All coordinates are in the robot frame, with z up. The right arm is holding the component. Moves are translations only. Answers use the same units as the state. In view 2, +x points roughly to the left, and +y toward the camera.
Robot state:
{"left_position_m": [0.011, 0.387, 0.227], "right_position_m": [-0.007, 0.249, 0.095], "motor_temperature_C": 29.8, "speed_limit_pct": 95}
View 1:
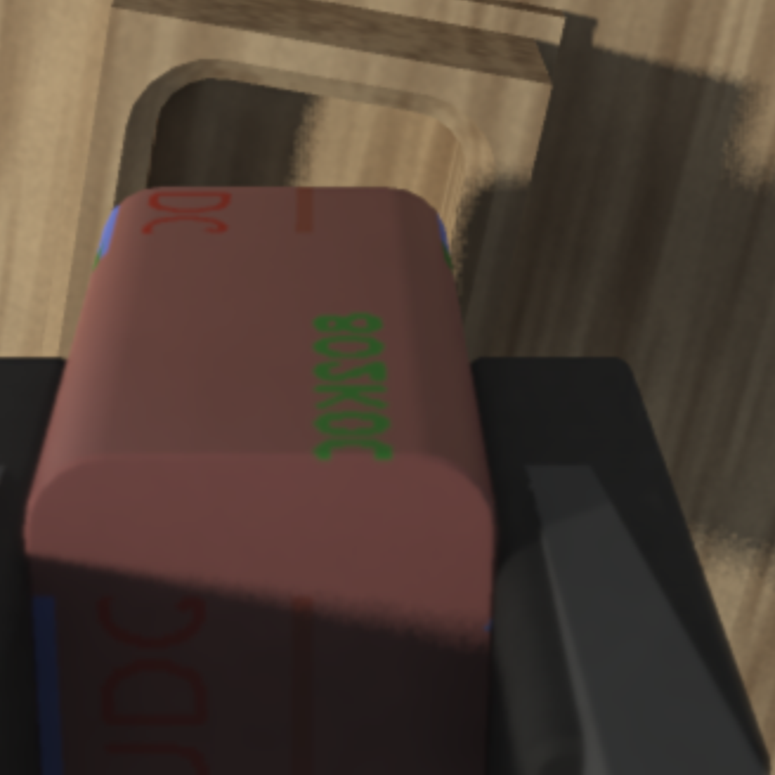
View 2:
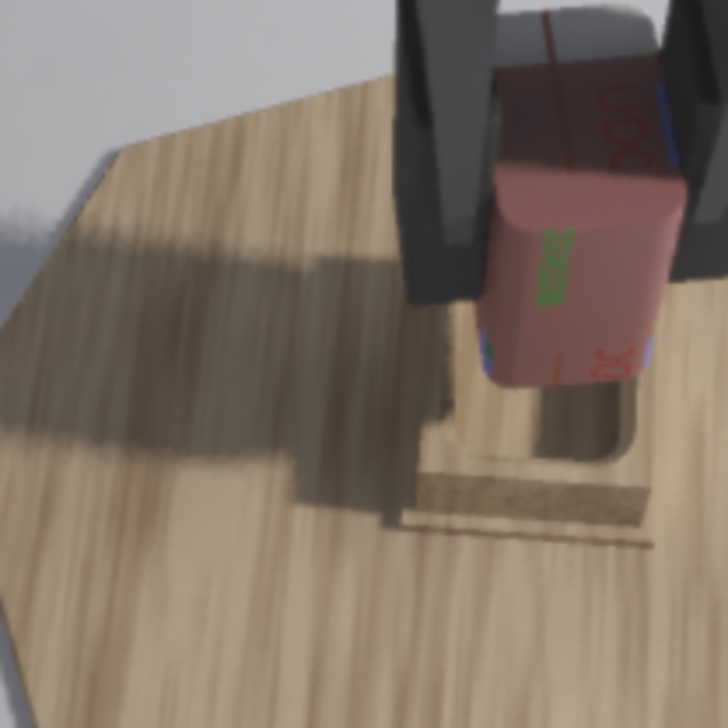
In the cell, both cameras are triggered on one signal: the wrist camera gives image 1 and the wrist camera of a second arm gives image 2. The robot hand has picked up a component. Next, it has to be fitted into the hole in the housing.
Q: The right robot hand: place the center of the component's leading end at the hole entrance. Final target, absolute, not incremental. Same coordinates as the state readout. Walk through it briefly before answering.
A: Now at [-0.007, 0.249, 0.095]
Move by [0.000, 0.000, -0.018]
x: -0.007 + 0.000 = -0.007
y: 0.249 + 0.000 = 0.249
z: 0.095 - 0.018 = 0.077
=> [-0.007, 0.249, 0.077]

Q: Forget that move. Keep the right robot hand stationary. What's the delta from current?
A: [0.000, 0.000, 0.000]
